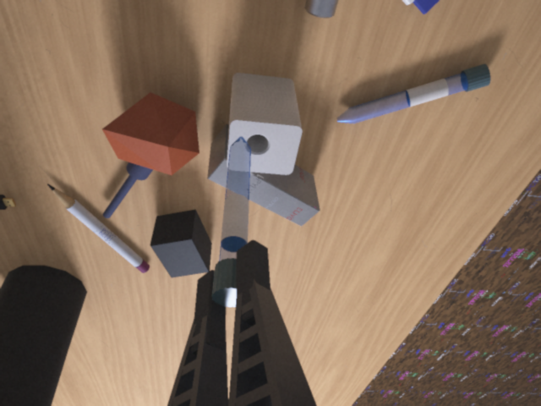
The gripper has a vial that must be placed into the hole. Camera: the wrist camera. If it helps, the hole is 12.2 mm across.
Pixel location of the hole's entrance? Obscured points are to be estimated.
(257, 144)
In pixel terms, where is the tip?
(241, 138)
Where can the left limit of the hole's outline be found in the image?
(246, 144)
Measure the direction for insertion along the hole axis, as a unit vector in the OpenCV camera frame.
[-0.04, -0.71, 0.70]
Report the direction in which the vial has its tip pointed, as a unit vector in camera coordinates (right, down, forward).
[-0.01, -0.74, 0.68]
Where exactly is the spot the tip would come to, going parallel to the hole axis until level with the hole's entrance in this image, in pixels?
(241, 130)
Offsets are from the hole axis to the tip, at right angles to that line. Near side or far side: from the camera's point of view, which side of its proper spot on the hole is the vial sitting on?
Near side
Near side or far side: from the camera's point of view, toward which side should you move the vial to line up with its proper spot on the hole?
Far side
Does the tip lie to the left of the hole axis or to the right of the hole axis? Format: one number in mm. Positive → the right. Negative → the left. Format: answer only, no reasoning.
-9
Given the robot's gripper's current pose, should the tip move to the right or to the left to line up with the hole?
Right
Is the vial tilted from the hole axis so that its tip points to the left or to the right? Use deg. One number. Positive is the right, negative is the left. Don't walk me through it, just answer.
2
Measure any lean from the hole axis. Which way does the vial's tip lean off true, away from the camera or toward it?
Toward
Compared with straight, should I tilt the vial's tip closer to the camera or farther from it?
Farther from the camera.
